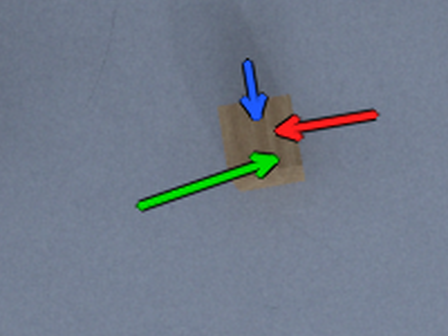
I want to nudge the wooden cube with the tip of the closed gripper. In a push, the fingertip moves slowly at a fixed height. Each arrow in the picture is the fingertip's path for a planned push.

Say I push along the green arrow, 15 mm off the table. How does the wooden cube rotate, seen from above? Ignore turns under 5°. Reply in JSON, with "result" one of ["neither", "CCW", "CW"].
{"result": "CCW"}
